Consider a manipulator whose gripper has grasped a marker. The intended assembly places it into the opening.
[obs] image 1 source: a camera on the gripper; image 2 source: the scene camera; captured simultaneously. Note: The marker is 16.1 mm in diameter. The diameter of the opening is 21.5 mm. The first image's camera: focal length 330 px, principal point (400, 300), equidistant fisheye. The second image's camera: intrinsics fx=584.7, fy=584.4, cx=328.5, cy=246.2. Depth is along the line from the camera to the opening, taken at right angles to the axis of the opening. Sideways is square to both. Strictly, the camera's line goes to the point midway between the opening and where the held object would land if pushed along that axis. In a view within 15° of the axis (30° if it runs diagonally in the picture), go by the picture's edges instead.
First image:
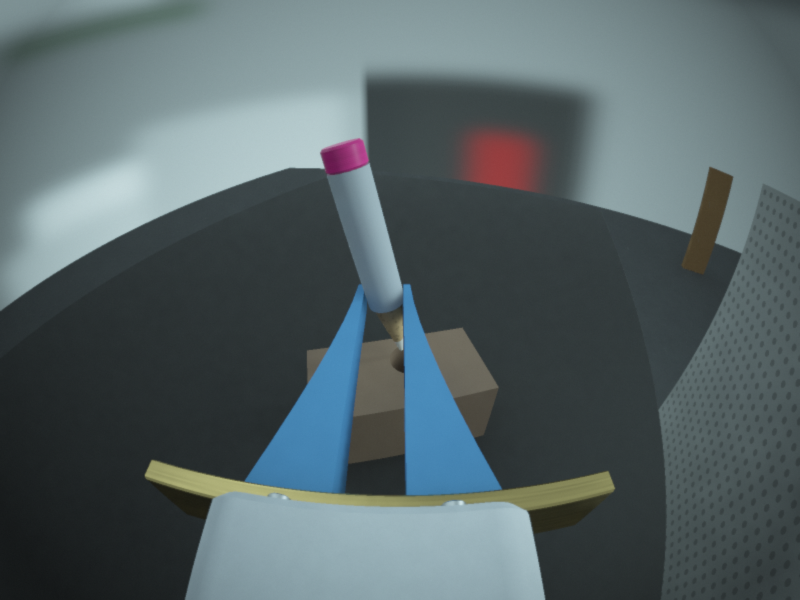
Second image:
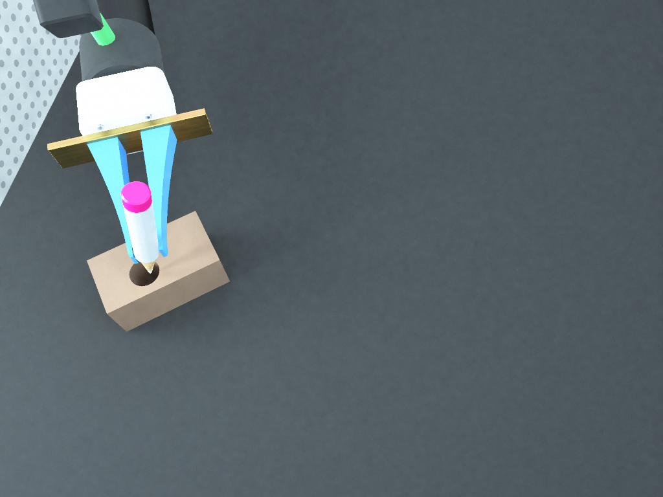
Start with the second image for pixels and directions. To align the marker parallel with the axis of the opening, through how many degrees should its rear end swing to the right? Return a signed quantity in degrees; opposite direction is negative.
-12

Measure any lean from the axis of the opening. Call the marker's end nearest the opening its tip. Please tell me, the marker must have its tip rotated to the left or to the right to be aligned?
To the right.

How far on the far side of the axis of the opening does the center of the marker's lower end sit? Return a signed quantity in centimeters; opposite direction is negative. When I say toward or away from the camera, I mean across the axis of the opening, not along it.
-0.49

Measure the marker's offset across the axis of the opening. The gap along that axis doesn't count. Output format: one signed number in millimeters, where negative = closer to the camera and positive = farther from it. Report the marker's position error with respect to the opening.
-4.9

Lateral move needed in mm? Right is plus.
-3.2 mm

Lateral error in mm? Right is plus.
3.2 mm
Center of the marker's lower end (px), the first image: (401, 349)
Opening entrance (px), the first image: (411, 358)
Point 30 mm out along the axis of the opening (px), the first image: (413, 308)
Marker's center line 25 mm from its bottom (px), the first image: (389, 308)
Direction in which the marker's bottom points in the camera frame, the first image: [0.22, 0.81, 0.54]
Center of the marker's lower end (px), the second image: (150, 272)
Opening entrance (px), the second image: (144, 272)
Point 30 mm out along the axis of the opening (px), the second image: (129, 253)
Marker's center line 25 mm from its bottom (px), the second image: (147, 255)
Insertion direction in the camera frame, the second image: [0.04, 0.44, 0.90]
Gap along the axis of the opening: 0.34 cm
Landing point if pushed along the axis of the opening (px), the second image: (151, 274)
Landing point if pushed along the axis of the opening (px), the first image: (401, 354)

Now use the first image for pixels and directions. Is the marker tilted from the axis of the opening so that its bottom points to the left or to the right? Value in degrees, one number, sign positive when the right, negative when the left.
13
